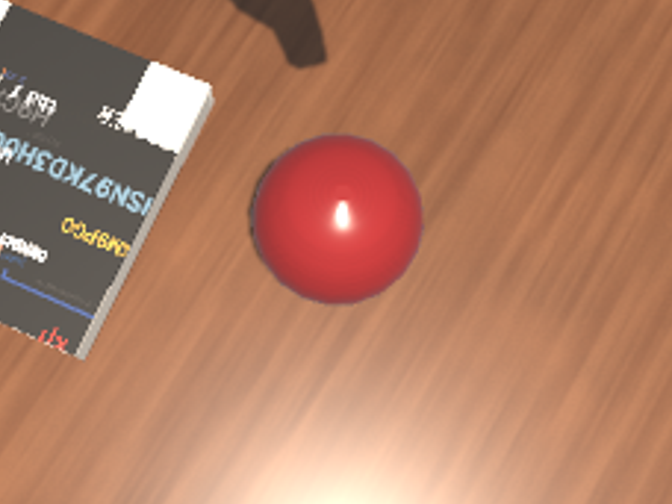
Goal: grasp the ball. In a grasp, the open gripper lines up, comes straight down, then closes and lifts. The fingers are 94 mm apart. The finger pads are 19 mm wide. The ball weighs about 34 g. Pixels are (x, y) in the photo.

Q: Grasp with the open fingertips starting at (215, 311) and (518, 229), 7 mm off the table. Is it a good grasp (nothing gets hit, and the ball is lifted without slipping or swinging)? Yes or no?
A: Yes
